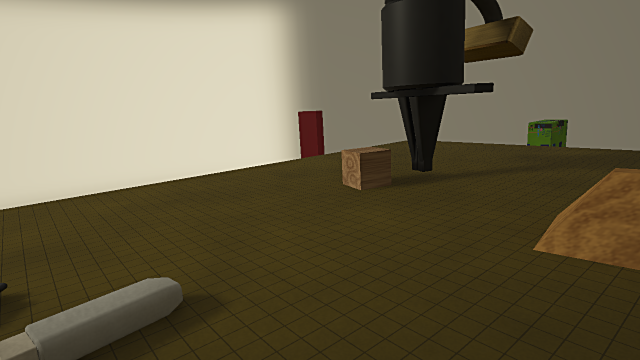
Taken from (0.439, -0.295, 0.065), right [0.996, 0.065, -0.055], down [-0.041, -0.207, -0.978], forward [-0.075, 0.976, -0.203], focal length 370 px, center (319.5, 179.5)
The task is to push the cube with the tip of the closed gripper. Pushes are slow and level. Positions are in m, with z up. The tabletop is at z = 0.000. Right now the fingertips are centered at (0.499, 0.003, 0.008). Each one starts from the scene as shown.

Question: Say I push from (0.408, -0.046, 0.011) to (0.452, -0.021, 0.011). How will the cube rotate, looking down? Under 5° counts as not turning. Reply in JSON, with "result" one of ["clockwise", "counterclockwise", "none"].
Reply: {"result": "counterclockwise"}

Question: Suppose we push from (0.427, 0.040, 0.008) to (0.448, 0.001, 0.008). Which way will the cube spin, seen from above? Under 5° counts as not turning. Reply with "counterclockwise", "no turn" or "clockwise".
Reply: no turn

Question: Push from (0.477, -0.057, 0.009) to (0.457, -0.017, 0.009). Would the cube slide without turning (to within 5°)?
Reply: Yes
